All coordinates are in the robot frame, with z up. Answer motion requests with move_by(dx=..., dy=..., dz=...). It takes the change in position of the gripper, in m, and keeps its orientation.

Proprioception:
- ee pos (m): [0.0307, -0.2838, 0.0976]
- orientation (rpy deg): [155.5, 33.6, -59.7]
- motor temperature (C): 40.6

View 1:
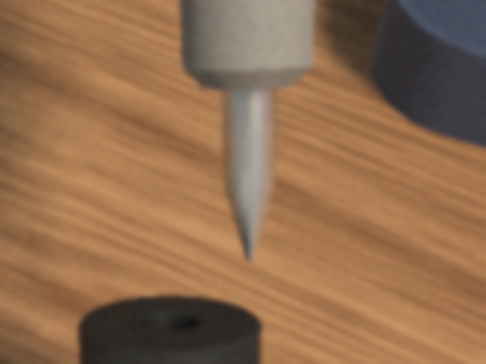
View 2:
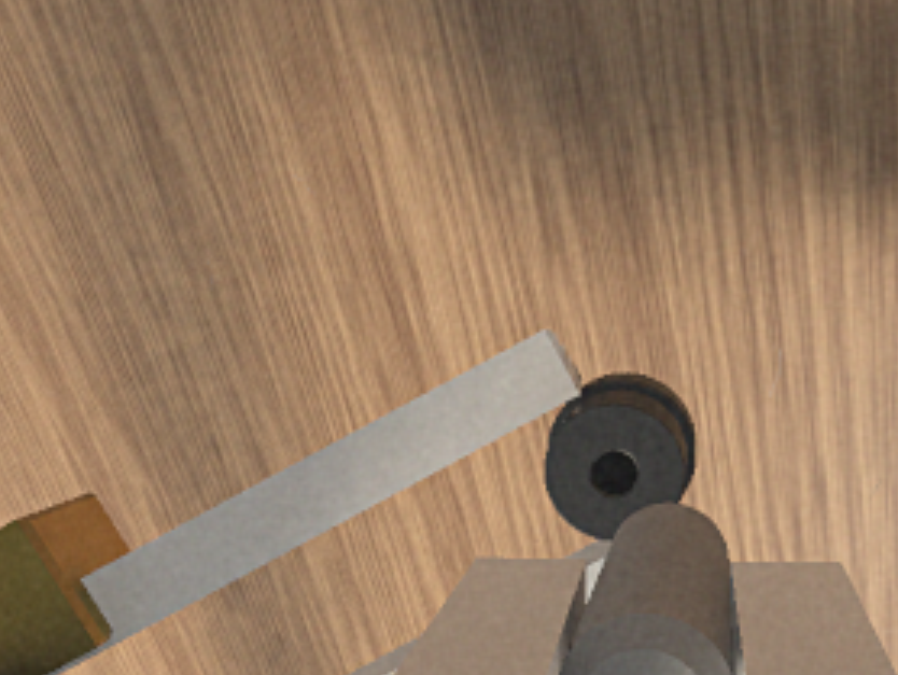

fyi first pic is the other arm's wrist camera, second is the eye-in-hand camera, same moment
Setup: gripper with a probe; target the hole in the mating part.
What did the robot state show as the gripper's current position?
[0.0307, -0.2838, 0.0976]
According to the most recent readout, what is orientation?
[155.5, 33.6, -59.7]
